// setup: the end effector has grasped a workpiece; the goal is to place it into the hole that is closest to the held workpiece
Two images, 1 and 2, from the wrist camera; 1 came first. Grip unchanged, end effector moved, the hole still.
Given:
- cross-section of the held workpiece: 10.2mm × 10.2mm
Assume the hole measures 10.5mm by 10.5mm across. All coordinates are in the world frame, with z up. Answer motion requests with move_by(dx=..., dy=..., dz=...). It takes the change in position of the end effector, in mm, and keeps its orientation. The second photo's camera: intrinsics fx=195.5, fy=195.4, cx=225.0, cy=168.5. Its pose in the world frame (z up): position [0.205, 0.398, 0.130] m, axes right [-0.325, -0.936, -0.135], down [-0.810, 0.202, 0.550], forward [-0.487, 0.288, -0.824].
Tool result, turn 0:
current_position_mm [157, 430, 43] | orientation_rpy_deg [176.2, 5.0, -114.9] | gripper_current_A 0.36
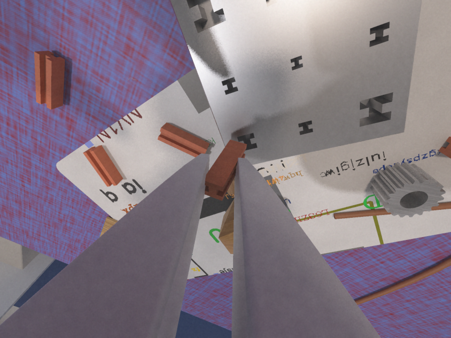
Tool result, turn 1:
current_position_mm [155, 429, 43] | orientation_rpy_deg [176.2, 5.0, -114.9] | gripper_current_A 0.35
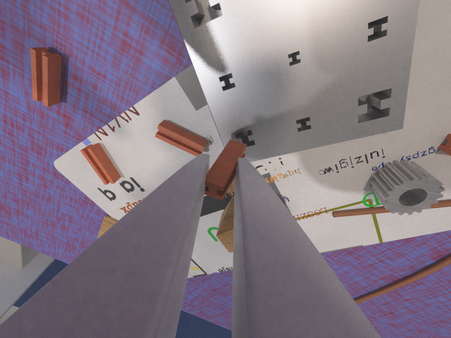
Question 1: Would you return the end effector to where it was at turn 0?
move_by(dx=2, dy=1, dz=0)
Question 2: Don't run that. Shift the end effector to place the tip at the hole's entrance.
move_by(dx=0, dy=-4, dz=-11)
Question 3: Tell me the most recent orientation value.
[176.2, 5.0, -114.9]
